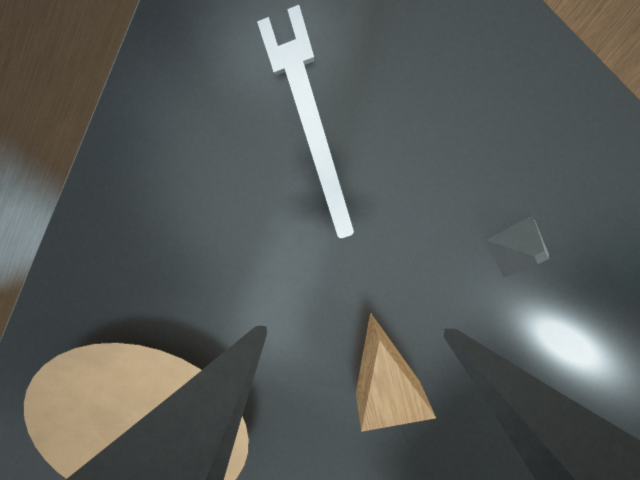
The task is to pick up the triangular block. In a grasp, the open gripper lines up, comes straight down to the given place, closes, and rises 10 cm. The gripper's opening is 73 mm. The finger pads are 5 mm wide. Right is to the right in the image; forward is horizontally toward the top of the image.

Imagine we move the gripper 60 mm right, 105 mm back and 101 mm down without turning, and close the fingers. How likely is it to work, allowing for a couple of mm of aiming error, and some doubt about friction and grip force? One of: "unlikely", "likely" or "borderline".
likely
